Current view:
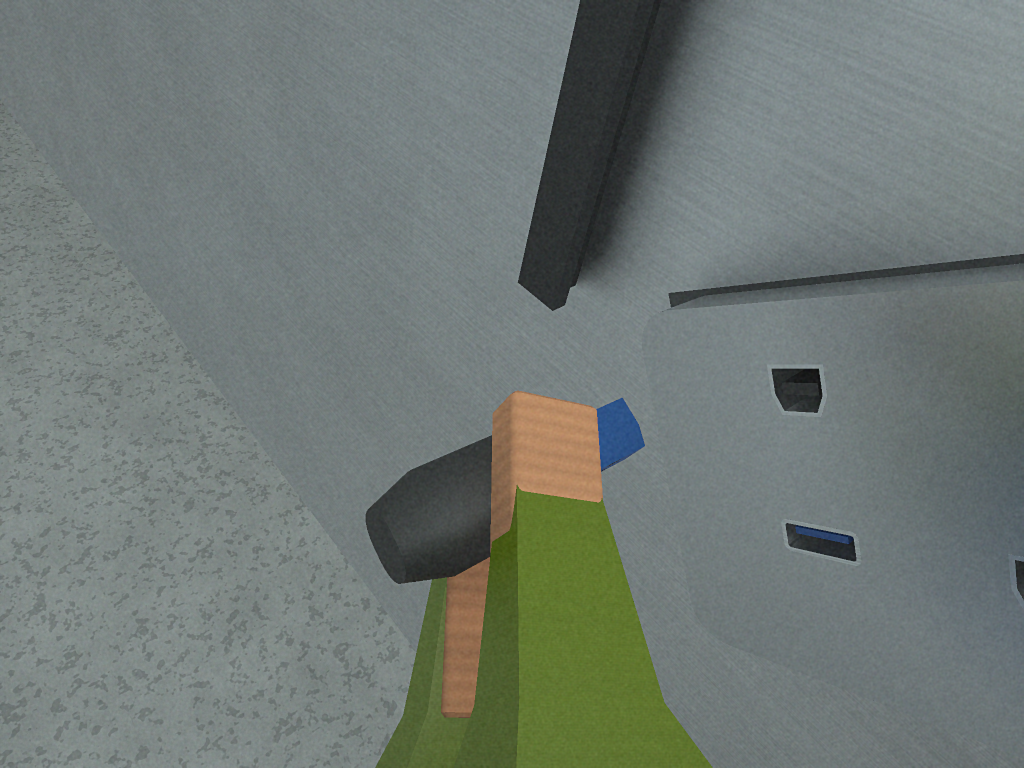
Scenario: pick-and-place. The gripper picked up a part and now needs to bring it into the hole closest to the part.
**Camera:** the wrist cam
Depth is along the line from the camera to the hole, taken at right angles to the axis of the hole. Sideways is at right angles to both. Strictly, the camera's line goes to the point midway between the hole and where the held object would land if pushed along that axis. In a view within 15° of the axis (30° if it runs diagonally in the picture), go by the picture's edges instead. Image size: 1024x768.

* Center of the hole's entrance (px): (797, 390)
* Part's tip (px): (622, 430)
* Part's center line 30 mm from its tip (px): (445, 516)
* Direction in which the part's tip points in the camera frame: [0.79, -0.30, 0.53]
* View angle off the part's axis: 51°
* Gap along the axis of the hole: 37.3 mm
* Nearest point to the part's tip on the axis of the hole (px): (661, 473)
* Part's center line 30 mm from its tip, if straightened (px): (452, 518)
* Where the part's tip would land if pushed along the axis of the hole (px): (761, 357)

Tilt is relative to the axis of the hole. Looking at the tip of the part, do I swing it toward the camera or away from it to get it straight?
Away

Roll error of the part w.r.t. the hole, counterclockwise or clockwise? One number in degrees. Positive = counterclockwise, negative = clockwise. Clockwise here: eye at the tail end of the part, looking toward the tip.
+30

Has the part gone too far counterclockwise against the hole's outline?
Yes

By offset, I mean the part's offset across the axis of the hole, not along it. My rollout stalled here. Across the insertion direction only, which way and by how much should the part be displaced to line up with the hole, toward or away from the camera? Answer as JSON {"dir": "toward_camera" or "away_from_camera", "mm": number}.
{"dir": "toward_camera", "mm": 2.4}
